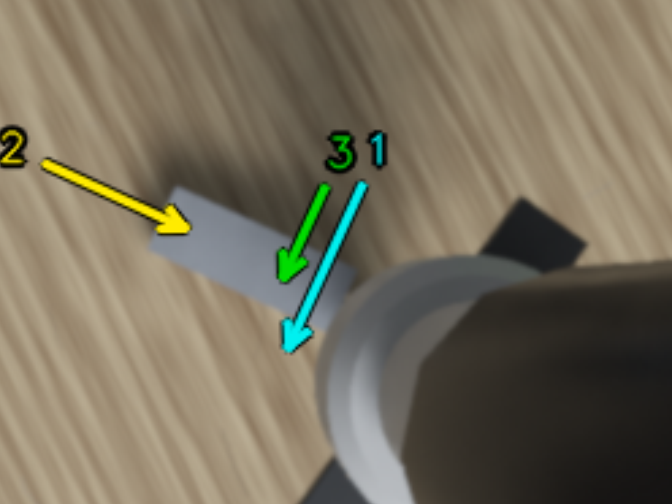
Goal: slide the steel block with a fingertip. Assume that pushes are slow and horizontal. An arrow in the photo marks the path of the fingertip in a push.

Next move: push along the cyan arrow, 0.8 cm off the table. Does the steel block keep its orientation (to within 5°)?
No.
